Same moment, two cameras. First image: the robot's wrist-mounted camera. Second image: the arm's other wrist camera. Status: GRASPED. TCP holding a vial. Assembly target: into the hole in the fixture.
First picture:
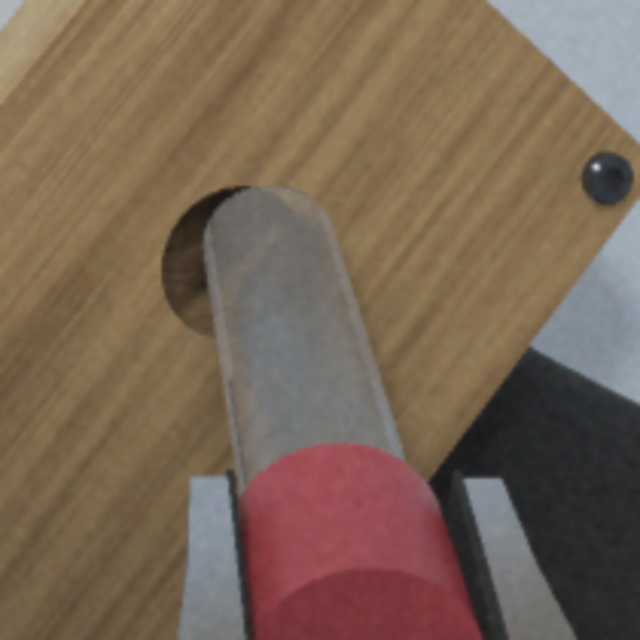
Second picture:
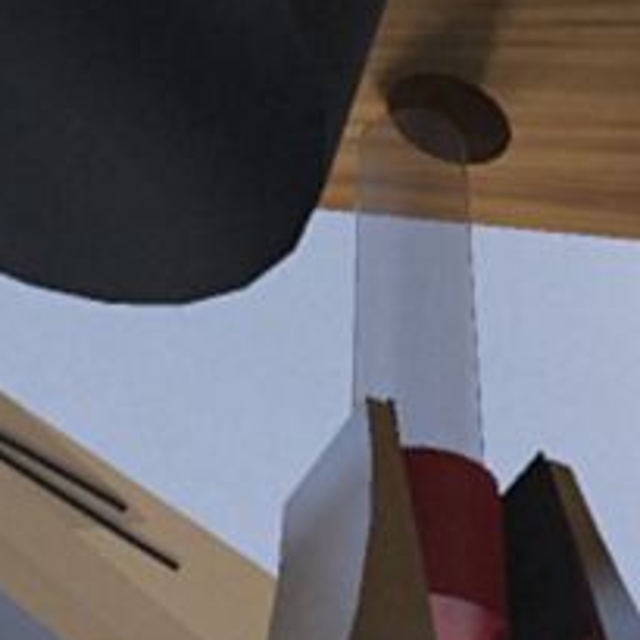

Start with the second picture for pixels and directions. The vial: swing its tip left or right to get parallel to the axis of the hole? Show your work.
Tip at (411, 140)
30 mm back along its center line: (415, 350)
If it were straight, that would be at (323, 332)
The difference has a component of 90.9 px right
At about 9.39 px/mm, that's 90.9 / 9.39 = 9.7 mm
Its back end leans asin(9.7 / 30) = 19° that way, so its tip points left
So: right
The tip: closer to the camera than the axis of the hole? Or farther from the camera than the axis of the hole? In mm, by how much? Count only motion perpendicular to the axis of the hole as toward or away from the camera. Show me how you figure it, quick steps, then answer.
The second picture: tip at (411, 140), hole at (447, 119)
The first picture: tip at (268, 240), hole at (234, 262)
Let g be the gap along the axis, d the offset away from the second picture's camera, and s the offset to the right in the second picture
s ≈ -3.1 mm
In the second picture it looks 4.2 mm out along the axis: 0.76 g + 0.65 d + 0.01 s = 4.2
In the first picture it looks 1.2 mm out along the axis: 0.49 g - 0.75 d - 0.45 s = 1.2
Solving: g = 3.4 mm, d = 2.5 mm
So: farther, 2.5 mm
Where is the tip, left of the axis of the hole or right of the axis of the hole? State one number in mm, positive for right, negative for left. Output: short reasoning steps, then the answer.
Tip at (411, 140), hole at (447, 119)
Gap along the axis ≈ 3.4 mm
Pushed straight in, it lands at (420, 121)
Its miss has a component of 24.5 px left
Scale that way ≈ 8.03 px/mm
Offset = 24.5 / 8.03 = 3.1 mm
So: -3.1
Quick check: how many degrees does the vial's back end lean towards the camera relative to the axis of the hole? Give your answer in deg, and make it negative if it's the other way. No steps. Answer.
+5
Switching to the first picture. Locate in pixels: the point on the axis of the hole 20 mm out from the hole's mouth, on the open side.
(318, 335)
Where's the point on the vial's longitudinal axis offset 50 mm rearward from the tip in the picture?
(346, 579)
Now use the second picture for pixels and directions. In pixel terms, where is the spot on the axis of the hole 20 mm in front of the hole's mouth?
(395, 240)
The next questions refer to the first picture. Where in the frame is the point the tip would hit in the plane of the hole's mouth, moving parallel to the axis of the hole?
(255, 230)
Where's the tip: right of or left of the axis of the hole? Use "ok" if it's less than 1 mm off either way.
right
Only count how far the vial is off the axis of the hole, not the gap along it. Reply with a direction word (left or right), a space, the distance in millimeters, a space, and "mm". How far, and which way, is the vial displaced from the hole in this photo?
right 2.2 mm
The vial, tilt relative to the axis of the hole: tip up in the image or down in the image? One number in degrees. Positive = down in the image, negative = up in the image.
-10
